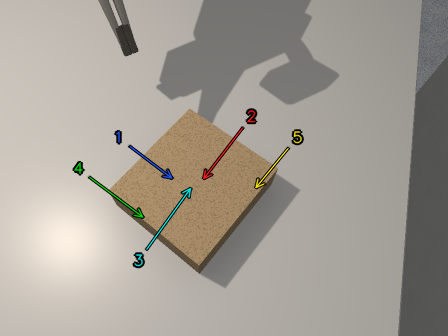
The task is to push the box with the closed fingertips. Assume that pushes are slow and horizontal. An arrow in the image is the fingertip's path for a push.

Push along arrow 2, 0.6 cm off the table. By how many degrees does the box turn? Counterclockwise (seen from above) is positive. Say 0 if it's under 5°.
0
